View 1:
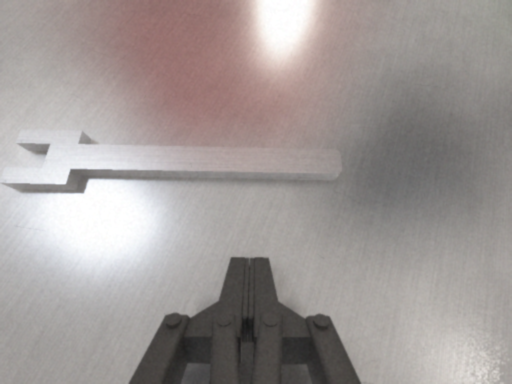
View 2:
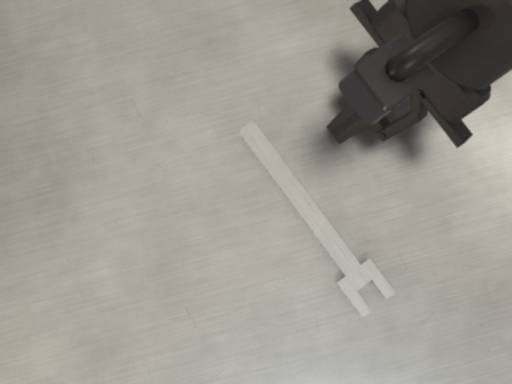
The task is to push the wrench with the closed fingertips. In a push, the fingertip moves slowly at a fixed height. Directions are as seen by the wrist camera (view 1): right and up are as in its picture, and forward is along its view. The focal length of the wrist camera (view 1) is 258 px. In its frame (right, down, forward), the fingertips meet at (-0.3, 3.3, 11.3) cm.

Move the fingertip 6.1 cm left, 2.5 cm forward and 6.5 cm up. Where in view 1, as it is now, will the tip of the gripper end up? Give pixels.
(136, 131)

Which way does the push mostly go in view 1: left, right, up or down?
up

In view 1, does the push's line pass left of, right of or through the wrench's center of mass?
Through it

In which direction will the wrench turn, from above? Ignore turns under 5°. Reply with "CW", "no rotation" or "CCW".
no rotation

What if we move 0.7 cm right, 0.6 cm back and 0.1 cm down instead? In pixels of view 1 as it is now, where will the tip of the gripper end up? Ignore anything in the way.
(266, 274)
